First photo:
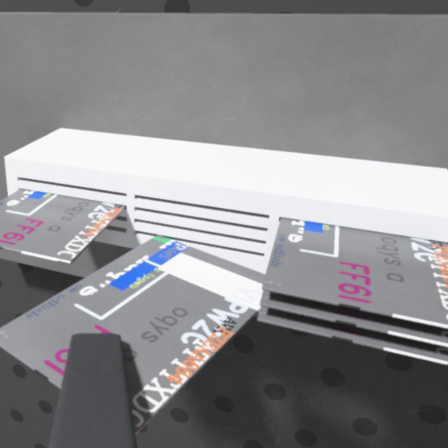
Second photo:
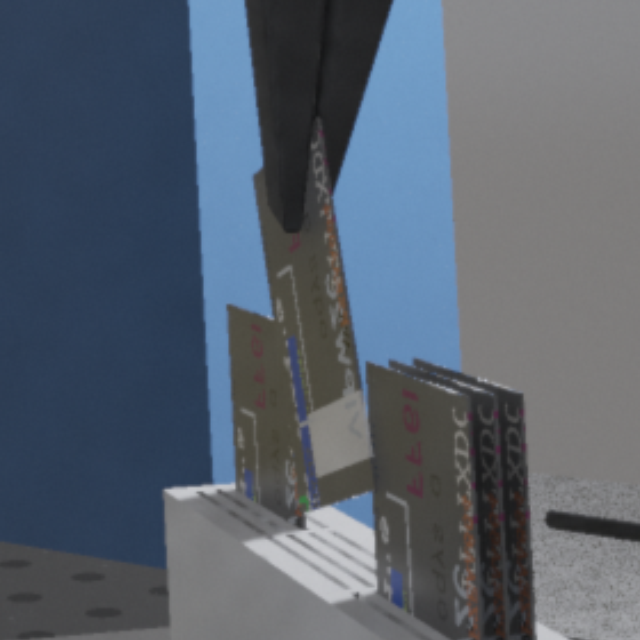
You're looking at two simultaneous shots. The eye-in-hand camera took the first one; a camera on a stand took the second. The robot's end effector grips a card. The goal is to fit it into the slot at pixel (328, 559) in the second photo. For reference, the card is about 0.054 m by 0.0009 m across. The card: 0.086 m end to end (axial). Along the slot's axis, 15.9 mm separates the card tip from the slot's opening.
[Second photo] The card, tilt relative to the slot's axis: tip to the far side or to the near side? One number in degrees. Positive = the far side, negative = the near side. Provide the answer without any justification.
-16
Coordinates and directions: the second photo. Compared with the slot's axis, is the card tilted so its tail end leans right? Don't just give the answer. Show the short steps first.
Tip at (338, 502)
50 mm back along its center line: (306, 291)
If it were straight, that would be at (327, 288)
The difference has a component of 20.9 px left
At about 4.3 px/mm, that's 20.9 / 4.3 = 4.9 mm
Its tail end leans asin(4.9 / 50) = 6° that way, so its tip points right
Answer: no
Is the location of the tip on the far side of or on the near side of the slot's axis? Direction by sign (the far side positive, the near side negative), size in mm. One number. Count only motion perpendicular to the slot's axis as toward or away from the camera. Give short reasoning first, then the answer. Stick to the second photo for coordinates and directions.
The second photo: tip at (338, 502), slot at (328, 559)
The first photo: tip at (216, 256), slot at (196, 231)
Let g be the gap along the axis, d the offset away from the second photo's camera, and s the offset to the right in the second photo
s ≈ 2.9 mm
In the second photo it looks 12.8 mm out along the axis: 0.97 g + 0.23 d = 12.8
In the first photo it looks 11.3 mm across the axis (right is positive): -1.0 d - 0.06 s = 11.3
Solving: g = 15.9 mm, d = -11.5 mm
Answer: -11.5
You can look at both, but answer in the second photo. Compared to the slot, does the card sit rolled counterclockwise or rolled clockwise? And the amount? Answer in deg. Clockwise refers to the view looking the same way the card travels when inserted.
clockwise, 1 degree
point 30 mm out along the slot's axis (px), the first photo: (176, 265)
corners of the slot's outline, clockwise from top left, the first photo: (134, 218), (265, 240), (264, 245), (134, 222)
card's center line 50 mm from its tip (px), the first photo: (135, 317)
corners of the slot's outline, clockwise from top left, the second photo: (285, 535), (293, 534), (376, 586), (367, 587)
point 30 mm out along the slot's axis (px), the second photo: (321, 433)
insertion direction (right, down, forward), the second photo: [0.05, 1.00, -0.02]
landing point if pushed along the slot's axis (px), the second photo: (341, 571)
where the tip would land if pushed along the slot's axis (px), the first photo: (225, 238)
